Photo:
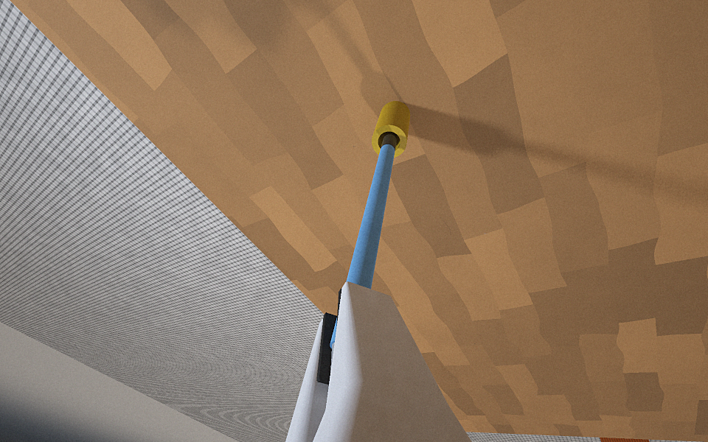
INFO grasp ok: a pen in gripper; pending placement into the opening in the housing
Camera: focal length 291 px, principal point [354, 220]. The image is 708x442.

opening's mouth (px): [389, 142]
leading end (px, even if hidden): [389, 140]
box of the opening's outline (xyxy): [377, 131, 400, 152]
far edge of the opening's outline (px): [386, 152]
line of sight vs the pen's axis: 25°
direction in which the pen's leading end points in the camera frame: [0.18, -0.64, 0.75]
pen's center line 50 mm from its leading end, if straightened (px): [377, 193]
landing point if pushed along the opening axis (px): [390, 139]

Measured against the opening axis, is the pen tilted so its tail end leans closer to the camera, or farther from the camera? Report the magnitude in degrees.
0°

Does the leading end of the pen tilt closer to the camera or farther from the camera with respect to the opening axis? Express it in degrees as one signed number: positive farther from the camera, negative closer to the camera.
0

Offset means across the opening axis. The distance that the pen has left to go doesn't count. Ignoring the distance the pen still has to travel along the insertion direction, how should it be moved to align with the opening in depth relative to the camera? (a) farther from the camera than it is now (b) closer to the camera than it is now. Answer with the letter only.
a

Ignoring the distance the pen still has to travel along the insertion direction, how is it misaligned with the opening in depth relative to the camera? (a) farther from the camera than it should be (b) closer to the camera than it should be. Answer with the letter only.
b
